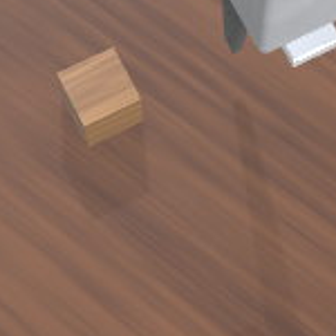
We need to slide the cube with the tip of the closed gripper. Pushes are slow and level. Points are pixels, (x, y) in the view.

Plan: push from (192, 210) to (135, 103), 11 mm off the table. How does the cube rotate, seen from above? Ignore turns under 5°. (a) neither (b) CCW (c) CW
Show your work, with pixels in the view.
In the view, it goes mostly up.
The center of mass is at (100, 97).
The push's line passes right of the center of mass.
Pushing up, right of the center of mass, turns it counterclockwise.
Answer: b
